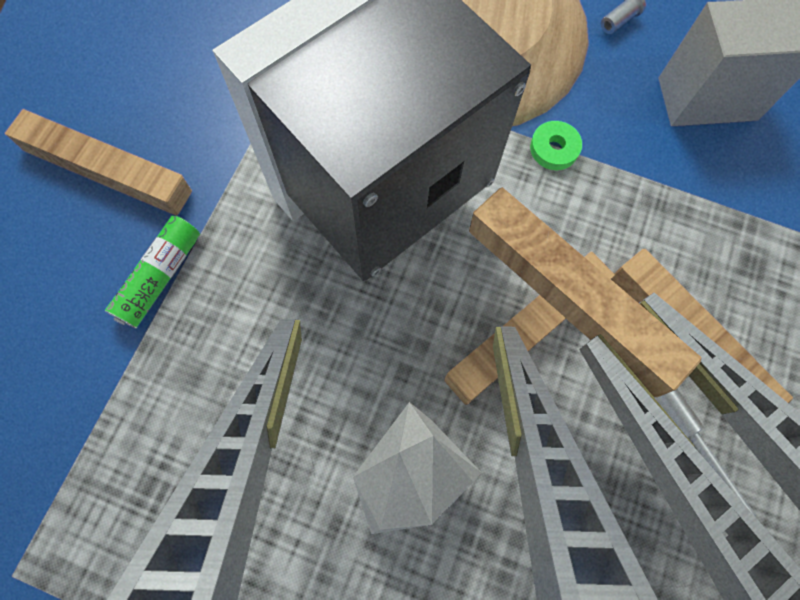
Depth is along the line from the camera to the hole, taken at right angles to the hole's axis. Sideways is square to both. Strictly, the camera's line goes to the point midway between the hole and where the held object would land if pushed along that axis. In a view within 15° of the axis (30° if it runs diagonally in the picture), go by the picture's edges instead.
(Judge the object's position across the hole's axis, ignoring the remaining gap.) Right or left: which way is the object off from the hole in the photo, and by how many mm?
Right, 4.0 mm
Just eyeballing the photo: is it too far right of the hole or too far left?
It's too far right.
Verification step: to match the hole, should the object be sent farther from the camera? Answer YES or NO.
YES
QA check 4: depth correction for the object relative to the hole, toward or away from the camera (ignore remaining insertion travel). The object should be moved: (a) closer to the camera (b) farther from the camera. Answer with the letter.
b
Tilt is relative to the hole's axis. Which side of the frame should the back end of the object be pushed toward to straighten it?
Left
